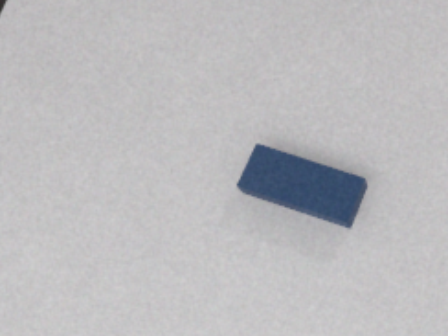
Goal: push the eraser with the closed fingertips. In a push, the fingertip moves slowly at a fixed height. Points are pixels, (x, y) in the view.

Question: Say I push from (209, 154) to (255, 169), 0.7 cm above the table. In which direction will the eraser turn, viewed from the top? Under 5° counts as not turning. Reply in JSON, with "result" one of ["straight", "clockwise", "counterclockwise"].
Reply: {"result": "straight"}
